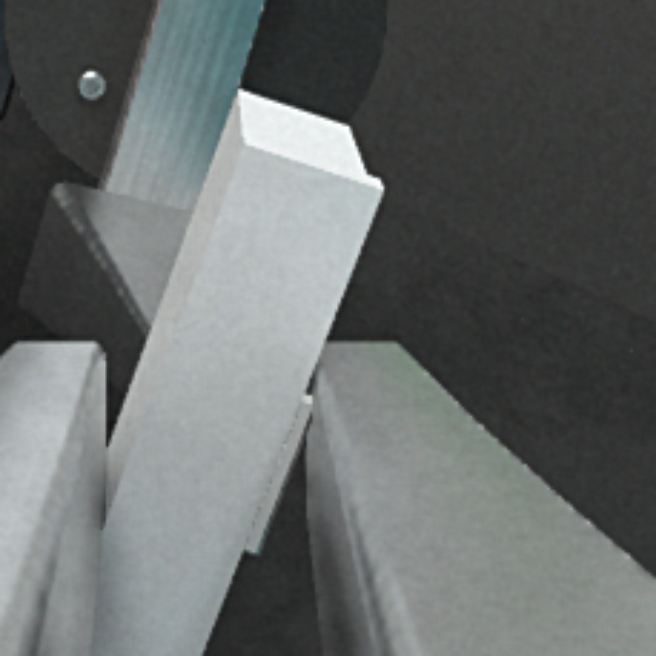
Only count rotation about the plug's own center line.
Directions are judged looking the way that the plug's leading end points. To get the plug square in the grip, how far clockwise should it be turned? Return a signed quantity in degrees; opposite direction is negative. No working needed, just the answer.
-19
